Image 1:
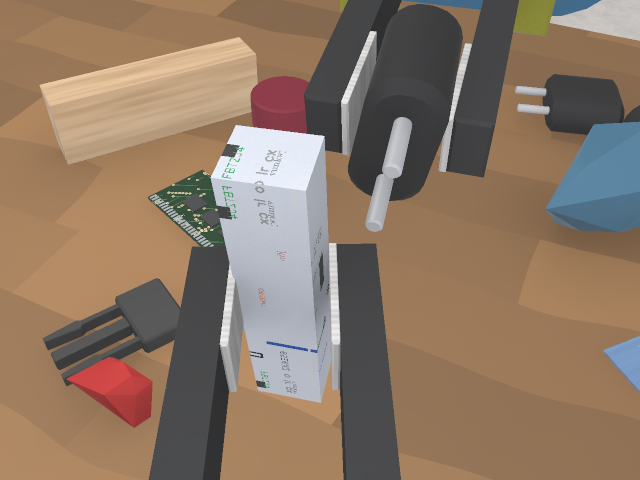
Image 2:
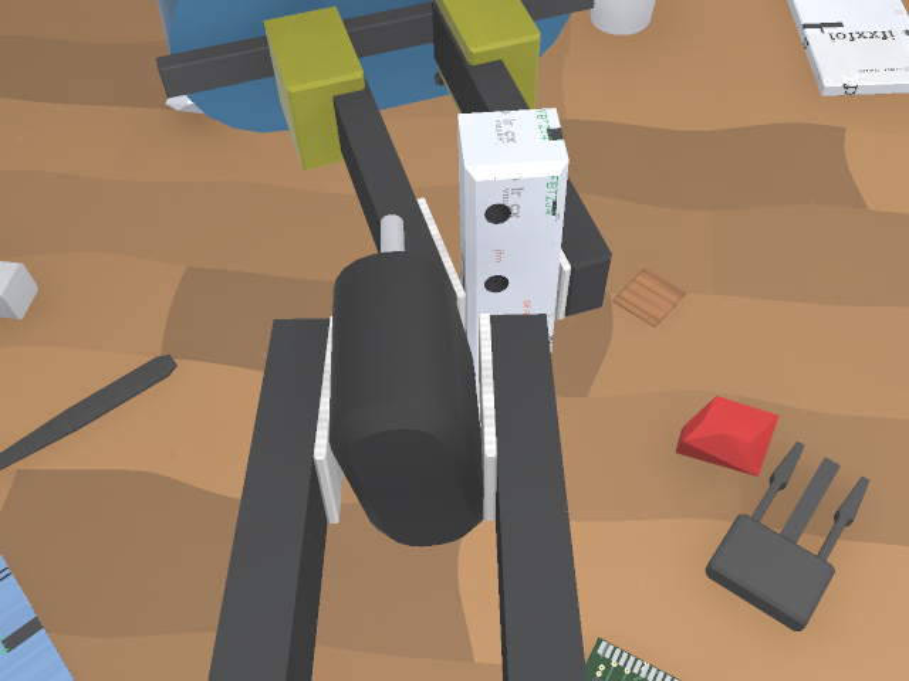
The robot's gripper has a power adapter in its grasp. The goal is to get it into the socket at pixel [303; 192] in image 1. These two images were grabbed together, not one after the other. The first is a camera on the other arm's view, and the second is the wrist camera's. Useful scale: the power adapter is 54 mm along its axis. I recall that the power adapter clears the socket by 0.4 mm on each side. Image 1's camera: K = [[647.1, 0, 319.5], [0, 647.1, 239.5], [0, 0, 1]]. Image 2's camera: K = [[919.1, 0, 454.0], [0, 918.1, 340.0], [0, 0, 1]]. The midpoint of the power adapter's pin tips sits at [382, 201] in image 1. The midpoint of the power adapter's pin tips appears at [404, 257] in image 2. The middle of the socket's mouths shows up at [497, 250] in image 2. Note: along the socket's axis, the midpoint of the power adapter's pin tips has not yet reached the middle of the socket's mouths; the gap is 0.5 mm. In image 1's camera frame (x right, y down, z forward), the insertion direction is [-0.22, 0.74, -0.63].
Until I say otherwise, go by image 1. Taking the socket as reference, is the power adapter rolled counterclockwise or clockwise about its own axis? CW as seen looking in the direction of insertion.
counterclockwise

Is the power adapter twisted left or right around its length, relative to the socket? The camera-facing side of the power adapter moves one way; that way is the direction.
right

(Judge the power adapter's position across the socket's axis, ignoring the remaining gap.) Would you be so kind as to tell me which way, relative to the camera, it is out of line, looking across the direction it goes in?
Toward the camera

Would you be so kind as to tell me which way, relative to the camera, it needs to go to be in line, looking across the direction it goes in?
Away from the camera

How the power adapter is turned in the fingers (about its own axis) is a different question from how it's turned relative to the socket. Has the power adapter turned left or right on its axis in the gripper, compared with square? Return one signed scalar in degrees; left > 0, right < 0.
-11

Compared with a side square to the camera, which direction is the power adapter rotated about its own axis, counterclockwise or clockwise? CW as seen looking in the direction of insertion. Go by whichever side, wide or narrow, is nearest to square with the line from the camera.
counterclockwise

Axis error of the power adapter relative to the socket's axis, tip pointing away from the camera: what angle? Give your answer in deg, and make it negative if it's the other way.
0
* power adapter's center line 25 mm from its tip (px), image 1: [398, 131]
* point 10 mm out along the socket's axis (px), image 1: [313, 164]
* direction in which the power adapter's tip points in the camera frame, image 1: [-0.23, 0.75, -0.63]
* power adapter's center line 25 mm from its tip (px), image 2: [408, 352]
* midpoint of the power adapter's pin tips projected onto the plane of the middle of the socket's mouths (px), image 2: [403, 255]
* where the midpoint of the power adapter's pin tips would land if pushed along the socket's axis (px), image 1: [381, 202]
